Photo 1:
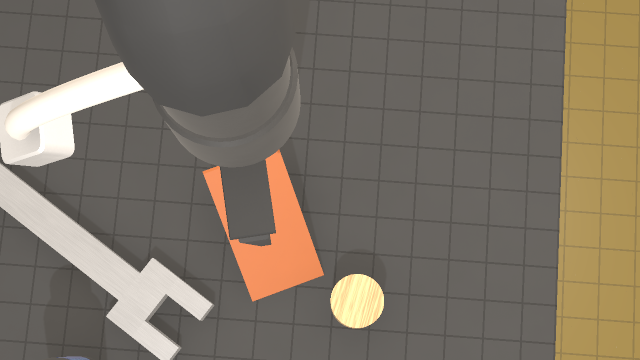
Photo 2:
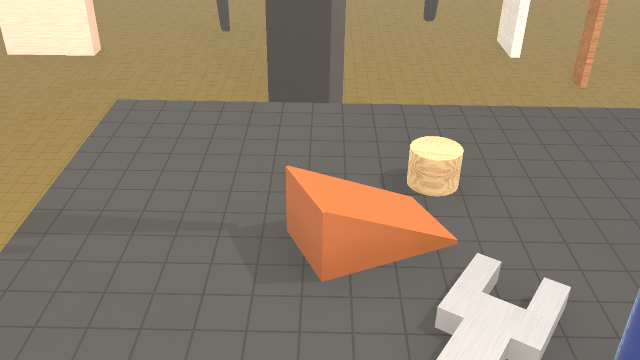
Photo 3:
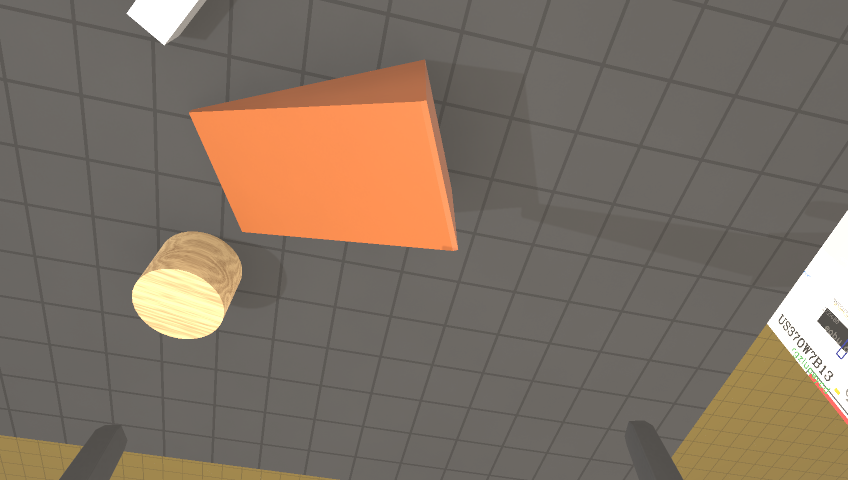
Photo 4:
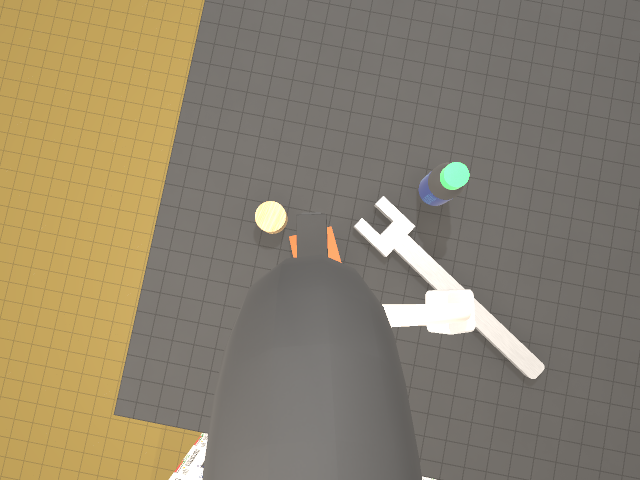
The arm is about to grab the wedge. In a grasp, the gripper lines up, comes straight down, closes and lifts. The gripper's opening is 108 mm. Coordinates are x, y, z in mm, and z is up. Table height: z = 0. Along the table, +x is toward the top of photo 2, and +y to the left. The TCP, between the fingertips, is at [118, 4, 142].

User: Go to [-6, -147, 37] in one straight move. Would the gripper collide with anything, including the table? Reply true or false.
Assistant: false
